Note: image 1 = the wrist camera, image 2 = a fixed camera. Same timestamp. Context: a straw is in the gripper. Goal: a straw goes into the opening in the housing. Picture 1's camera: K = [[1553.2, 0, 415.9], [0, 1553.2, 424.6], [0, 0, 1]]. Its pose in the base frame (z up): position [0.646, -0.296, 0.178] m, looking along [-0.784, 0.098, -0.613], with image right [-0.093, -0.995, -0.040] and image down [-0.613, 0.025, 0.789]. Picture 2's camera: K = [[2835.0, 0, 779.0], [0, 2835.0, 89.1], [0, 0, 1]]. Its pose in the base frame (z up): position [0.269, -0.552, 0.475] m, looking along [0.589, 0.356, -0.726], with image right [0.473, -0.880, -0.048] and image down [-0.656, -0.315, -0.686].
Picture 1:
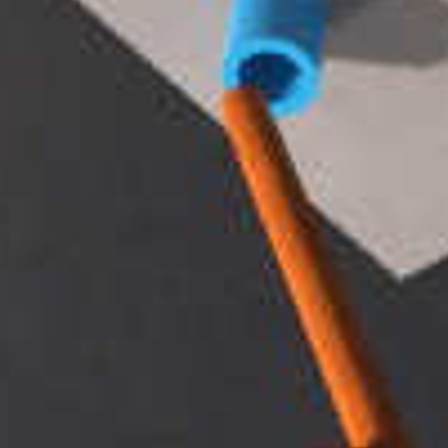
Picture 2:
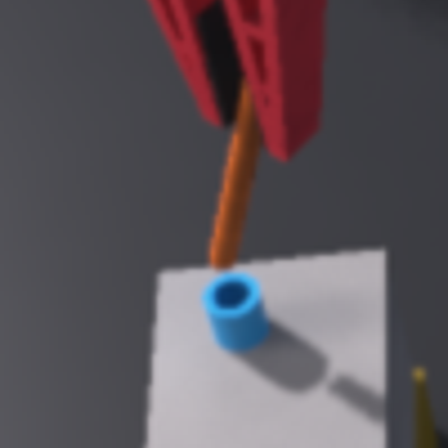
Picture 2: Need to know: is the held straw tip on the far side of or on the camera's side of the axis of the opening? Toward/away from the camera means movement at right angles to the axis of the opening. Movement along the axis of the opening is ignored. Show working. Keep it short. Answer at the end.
Picture 2: tip at (223, 260), opening at (231, 294)
Picture 1: tip at (242, 103), opening at (270, 78)
Let g be the gap along the axis, d the offset away from picture 2's camera, and s the offset to the right in picture 2
s ≈ 0.4 mm
In picture 2 it looks 7.1 mm out along the axis: 0.66 g + 0.75 d = 7.1
In picture 1 it looks 3.3 mm out along the axis: 0.65 g - 0.33 d - 0.69 s = 3.3
Solving: g = 7.1 mm, d = 3.2 mm
Answer: Far side
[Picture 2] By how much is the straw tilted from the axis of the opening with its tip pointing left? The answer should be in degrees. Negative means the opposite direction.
+12
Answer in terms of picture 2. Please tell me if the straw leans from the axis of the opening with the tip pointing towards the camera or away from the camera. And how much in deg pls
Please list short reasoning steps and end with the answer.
Tip at (223, 260)
50 mm back along its center line: (248, 138)
If it were straight, that would be at (173, 90)
The difference has a component of 53.5 px towards the camera
At about 3.75 px/mm, that's 53.5 / 3.75 = 14.3 mm
Its rear end leans asin(14.3 / 50) = 17° that way, so its tip points away from the camera
Answer: Away, 17°
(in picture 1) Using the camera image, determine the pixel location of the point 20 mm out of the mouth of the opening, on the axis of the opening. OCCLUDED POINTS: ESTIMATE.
(252, 195)
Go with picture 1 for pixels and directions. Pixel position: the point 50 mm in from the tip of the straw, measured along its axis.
(375, 428)
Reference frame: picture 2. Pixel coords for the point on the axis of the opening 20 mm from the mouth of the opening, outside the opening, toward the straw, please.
(212, 230)
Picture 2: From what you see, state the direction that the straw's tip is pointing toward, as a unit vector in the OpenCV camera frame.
[-0.26, 0.51, 0.82]
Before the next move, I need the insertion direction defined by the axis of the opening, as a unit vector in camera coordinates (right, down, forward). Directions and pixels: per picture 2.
[0.05, 0.69, 0.73]
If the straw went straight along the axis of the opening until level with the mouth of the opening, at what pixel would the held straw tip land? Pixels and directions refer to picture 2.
(229, 282)
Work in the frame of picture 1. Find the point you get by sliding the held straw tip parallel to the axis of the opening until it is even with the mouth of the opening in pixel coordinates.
(249, 62)
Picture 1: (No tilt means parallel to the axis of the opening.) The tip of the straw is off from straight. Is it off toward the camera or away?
away
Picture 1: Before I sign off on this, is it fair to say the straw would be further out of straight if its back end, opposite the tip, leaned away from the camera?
No
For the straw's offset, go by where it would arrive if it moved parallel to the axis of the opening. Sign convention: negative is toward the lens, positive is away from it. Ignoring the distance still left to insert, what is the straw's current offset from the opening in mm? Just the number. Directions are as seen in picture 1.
-1.7
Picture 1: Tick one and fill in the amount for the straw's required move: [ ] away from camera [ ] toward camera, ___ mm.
Away from camera, 1.7 mm
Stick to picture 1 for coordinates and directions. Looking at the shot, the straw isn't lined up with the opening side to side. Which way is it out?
Left
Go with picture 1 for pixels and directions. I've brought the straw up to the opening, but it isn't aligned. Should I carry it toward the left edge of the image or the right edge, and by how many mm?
The right edge, 2.7 mm
